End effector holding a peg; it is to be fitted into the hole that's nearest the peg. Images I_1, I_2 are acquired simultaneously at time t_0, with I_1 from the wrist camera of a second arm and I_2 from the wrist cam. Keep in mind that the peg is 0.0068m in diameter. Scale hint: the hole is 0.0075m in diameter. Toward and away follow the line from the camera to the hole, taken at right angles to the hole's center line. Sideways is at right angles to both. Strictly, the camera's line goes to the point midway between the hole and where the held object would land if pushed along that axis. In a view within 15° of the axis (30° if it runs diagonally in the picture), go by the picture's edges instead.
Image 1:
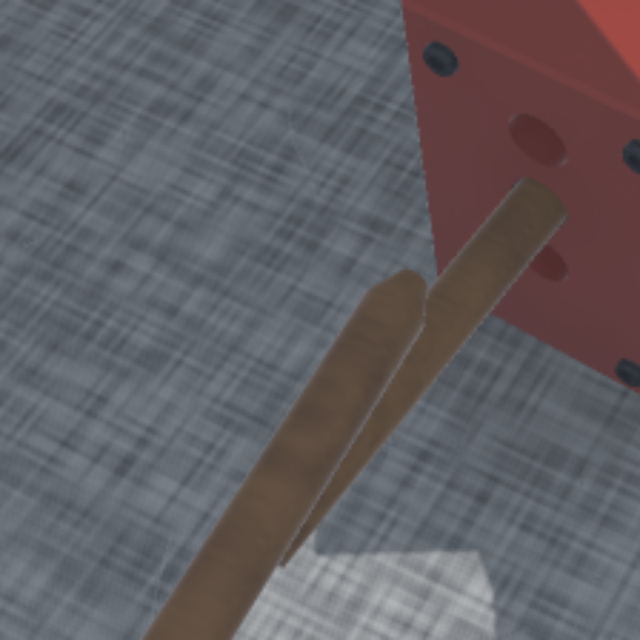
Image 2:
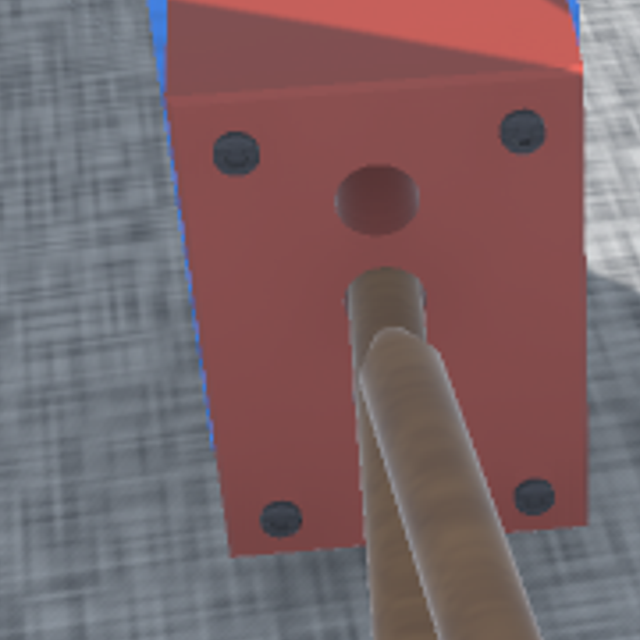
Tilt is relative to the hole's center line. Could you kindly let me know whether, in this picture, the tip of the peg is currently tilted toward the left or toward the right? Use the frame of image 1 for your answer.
The tip is tilted toward the left.
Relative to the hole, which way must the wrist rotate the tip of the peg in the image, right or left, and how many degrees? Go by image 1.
Right, 7 degrees
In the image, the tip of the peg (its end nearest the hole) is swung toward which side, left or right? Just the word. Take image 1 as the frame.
left
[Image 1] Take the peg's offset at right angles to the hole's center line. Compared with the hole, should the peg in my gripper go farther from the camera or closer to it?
It should go farther from the camera.
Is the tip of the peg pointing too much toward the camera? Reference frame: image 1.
No
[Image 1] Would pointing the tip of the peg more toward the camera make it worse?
No
